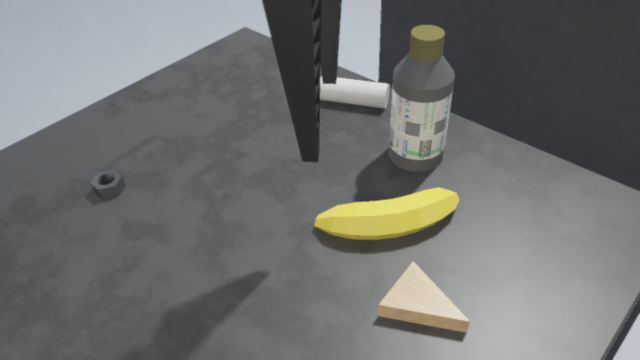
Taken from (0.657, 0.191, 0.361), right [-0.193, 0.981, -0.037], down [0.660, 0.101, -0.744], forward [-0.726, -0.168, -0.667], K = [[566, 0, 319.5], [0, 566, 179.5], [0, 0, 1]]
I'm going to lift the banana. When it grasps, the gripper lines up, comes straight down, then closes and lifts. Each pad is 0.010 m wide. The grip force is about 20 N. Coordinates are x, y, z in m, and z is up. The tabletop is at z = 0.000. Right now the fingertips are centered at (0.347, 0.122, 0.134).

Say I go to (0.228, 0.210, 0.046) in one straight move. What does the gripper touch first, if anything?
The bottle
